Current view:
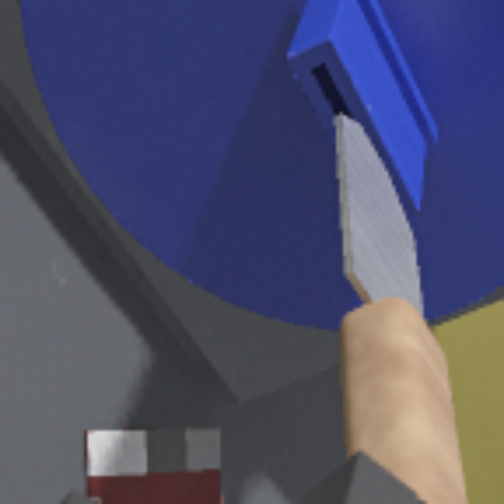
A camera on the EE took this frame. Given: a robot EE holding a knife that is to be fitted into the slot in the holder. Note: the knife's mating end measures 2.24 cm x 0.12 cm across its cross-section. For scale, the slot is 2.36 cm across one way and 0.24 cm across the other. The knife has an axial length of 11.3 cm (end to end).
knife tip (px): [373, 150]
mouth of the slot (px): [355, 139]
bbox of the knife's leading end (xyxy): [356, 124, 388, 175]
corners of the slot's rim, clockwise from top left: [310, 69], [324, 62], [397, 202], [384, 208]
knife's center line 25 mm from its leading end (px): [383, 249]
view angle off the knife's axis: 31 degrees
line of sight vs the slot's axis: 22 degrees
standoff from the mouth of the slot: 5.5 mm
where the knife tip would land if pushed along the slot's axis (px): [375, 136]

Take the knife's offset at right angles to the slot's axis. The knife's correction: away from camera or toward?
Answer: Away from the camera.

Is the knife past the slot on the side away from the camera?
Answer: No

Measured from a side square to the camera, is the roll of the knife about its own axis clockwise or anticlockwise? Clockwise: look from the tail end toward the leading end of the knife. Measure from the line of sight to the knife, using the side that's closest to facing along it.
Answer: anticlockwise

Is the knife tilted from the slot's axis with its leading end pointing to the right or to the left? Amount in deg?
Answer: 9 degrees left

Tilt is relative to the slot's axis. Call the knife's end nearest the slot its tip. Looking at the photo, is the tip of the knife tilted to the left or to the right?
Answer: To the left.

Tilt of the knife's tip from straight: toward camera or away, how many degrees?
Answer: Toward, 7°

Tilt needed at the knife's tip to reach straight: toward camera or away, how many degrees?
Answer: Away, 7°

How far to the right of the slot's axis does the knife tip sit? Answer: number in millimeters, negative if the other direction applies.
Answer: +2.9

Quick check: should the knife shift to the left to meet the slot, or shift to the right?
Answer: It should shift to the left.
